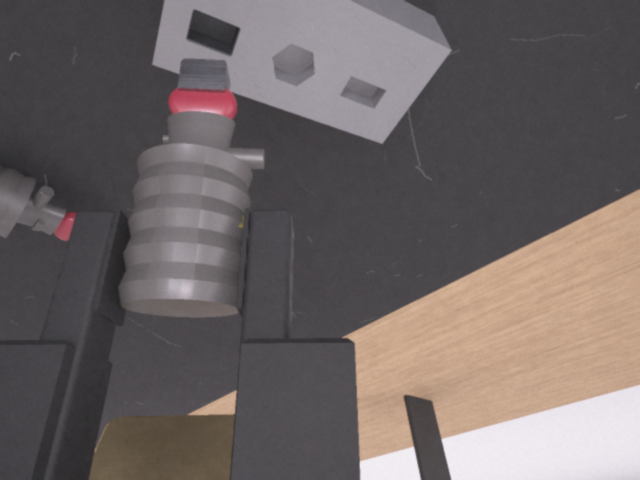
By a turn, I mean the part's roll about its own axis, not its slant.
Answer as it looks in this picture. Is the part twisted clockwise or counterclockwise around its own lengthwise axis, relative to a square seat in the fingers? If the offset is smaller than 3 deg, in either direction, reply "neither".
Clockwise
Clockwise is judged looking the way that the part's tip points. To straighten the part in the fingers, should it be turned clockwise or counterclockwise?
Counterclockwise
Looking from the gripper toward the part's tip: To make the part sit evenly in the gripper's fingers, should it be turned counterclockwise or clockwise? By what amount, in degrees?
4 deg counterclockwise
